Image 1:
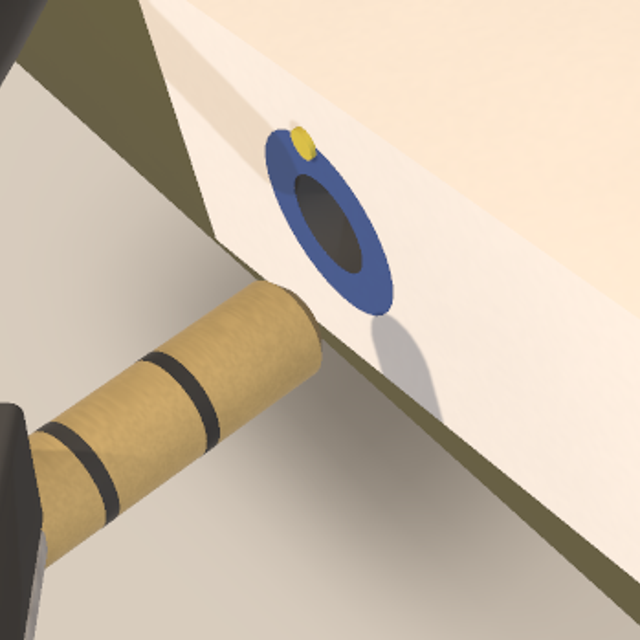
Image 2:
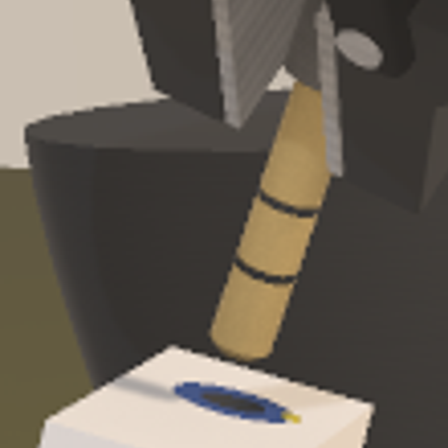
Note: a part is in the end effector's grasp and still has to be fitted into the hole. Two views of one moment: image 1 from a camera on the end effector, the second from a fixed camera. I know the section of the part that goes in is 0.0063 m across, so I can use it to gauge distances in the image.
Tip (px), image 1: (294, 320)
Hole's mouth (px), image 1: (328, 224)
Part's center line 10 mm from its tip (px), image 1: (167, 410)
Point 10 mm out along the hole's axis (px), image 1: (195, 310)
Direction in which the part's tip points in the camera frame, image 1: [0.69, -0.58, 0.43]
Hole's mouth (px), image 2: (233, 402)
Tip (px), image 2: (237, 350)
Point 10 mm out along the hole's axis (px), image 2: (256, 308)
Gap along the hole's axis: 7 mm
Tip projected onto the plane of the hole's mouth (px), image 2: (222, 412)
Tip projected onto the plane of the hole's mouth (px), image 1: (383, 262)

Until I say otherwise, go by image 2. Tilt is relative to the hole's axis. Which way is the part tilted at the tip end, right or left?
Left

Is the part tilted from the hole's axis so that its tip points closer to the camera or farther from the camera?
Farther

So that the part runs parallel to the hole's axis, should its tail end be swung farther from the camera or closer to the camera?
Farther

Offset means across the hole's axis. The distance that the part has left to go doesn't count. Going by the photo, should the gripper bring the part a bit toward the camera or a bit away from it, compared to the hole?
A bit away from the camera, 6 mm.

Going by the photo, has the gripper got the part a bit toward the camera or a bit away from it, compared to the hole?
A bit toward the camera, 6 mm.

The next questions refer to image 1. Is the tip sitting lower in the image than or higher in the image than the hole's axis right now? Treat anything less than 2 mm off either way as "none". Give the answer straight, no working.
Lower

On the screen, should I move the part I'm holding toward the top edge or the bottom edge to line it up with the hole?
top

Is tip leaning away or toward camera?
away

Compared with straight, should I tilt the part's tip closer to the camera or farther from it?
Closer to the camera.
